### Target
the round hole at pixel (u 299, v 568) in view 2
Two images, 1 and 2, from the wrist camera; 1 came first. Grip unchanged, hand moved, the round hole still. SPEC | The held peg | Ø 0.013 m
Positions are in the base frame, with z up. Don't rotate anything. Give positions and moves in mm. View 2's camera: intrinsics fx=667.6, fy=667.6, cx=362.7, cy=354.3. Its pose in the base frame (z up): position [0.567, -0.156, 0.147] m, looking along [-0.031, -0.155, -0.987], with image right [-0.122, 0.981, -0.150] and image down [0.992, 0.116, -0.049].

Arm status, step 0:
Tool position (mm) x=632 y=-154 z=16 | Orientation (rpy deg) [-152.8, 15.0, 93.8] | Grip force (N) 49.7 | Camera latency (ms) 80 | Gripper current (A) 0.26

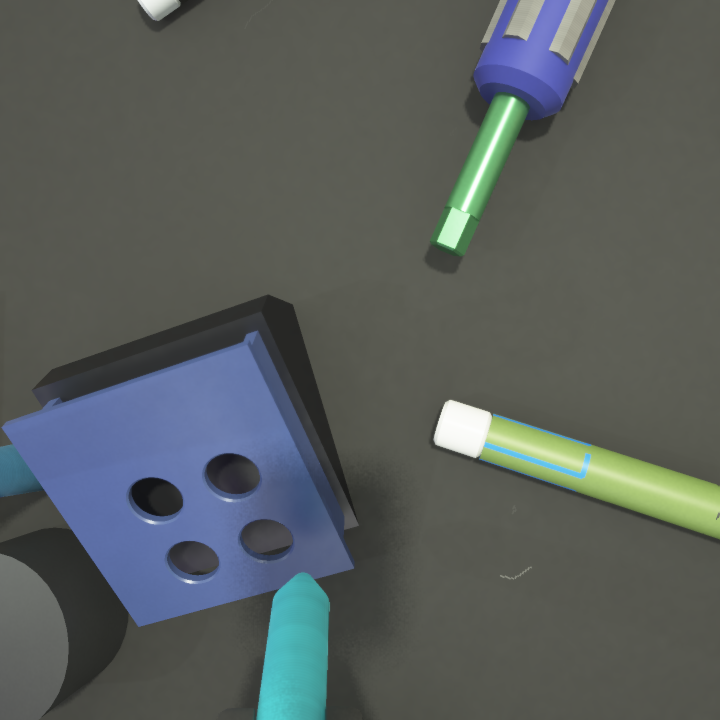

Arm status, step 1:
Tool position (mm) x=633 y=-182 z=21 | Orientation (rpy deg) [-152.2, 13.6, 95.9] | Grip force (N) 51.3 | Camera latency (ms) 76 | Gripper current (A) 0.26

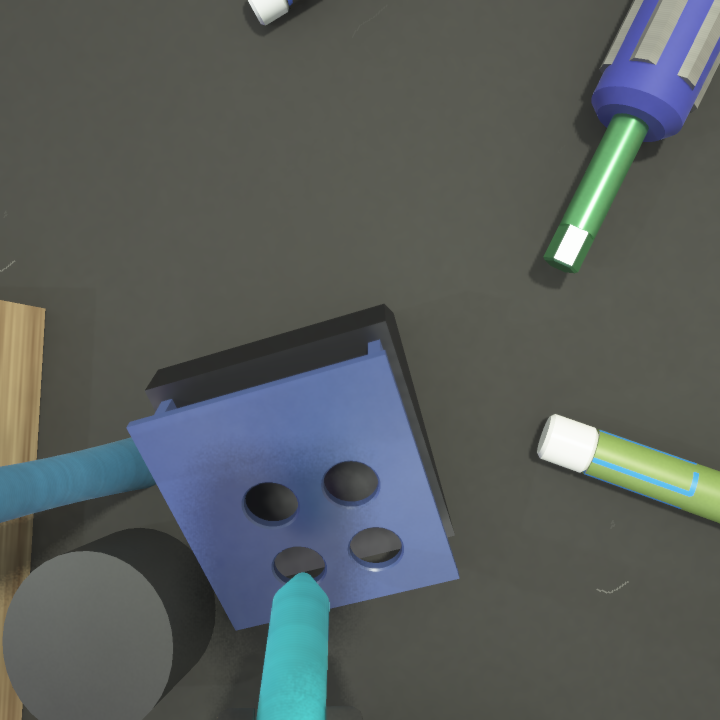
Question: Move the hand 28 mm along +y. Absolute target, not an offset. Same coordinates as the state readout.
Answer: x=633 y=-154 z=21
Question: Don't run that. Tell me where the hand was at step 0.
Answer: x=632 y=-154 z=16
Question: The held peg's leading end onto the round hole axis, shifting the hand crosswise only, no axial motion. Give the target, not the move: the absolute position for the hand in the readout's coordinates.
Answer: x=638 y=-184 z=19
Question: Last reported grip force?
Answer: 51.3 N
